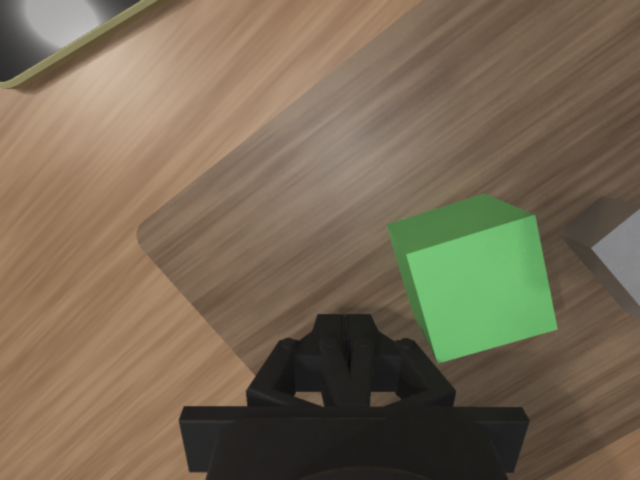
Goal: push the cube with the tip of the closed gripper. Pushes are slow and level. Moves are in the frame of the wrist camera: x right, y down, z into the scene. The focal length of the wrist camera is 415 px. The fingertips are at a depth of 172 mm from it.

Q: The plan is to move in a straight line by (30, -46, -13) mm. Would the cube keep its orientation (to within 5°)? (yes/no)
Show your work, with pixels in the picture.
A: The push goes from (343, 331) to (423, 219).
In the picture, it goes mostly up.
The center of mass is at (462, 271). Projected to the push's height, it's at (457, 266).
The push's line passes left of the center of mass.
Pushing up, left of the center of mass, turns it clockwise.
Answer: no

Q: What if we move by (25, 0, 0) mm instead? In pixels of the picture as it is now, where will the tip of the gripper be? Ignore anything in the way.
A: (404, 331)
